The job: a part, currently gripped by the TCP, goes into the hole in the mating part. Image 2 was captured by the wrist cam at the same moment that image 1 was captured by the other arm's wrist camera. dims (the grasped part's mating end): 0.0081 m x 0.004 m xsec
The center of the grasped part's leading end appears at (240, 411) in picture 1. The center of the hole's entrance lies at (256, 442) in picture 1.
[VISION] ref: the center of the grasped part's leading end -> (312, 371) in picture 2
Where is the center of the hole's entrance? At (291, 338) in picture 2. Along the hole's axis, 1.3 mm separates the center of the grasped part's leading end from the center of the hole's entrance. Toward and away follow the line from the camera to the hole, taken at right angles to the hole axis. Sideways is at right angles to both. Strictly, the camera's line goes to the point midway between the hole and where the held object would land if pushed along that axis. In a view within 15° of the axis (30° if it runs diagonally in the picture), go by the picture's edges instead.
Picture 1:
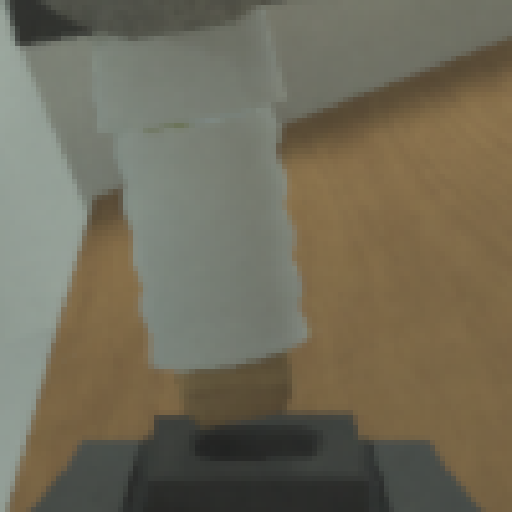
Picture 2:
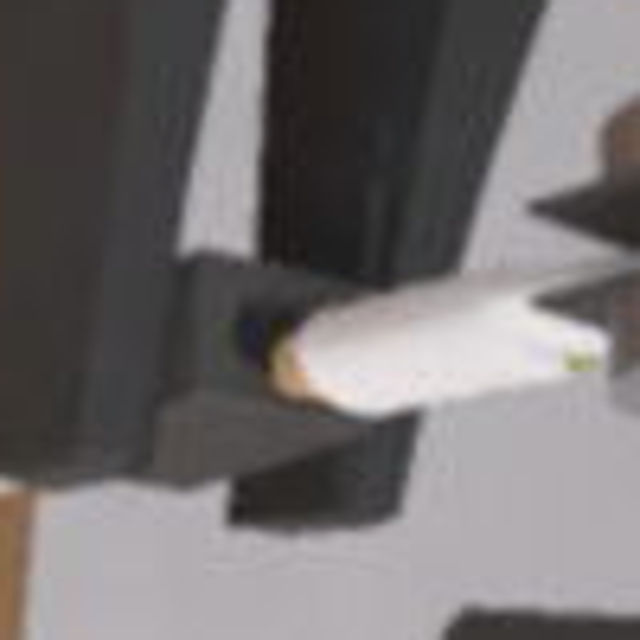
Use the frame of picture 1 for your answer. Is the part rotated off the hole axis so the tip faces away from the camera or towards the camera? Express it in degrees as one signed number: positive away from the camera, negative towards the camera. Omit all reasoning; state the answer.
-1
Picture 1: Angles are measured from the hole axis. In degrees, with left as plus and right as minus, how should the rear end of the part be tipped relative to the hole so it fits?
-8°
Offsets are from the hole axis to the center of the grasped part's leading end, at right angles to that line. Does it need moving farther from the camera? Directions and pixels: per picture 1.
No.
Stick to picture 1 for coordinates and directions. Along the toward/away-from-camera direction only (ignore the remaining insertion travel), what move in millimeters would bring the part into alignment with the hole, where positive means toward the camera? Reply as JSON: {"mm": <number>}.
{"mm": 2.5}
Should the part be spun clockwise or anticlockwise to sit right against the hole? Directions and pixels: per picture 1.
clockwise
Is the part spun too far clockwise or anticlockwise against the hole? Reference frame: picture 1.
anticlockwise
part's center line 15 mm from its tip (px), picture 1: (208, 214)
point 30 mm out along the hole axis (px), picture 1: (257, 24)
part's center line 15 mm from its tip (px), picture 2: (470, 334)
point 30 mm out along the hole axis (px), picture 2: (578, 221)
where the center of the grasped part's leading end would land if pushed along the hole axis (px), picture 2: (302, 375)
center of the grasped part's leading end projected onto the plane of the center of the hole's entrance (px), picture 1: (240, 427)
